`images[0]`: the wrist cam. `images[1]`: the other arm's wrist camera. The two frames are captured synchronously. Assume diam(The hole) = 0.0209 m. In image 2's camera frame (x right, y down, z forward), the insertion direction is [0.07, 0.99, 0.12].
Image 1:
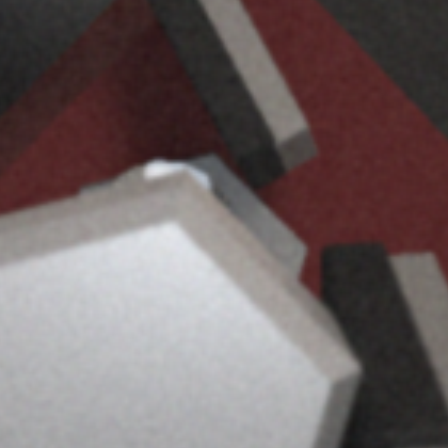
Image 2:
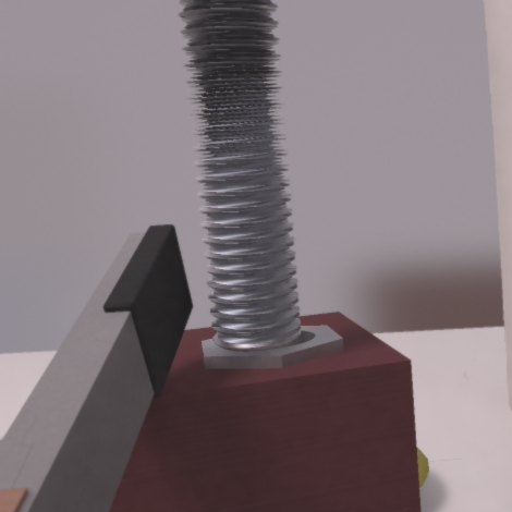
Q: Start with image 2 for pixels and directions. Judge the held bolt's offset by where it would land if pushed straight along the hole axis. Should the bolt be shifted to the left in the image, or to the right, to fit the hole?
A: It should be shifted to the right.
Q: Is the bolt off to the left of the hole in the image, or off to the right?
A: It's off to the left.
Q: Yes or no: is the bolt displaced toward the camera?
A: Yes
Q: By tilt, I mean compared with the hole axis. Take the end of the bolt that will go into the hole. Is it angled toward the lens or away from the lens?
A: Away from the lens
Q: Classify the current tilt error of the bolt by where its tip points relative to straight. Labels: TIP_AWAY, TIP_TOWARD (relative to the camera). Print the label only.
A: TIP_AWAY
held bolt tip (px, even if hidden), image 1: (163, 237)
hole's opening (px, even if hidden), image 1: (177, 283)
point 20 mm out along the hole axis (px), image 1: (185, 323)
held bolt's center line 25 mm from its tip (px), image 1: (156, 265)
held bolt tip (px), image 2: (258, 337)
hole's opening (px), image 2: (270, 339)
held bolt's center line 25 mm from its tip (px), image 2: (248, 227)
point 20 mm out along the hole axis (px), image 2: (262, 254)
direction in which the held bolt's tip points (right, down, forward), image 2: [0.04, 0.97, 0.23]
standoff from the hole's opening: 2.1 mm
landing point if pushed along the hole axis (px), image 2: (259, 346)
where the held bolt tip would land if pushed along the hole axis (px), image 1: (162, 234)
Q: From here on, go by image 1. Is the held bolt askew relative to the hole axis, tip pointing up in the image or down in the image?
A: down
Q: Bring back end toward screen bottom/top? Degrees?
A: Toward screen bottom, 5.0°
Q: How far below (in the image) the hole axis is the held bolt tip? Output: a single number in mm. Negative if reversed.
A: -6.7
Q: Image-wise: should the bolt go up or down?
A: Down
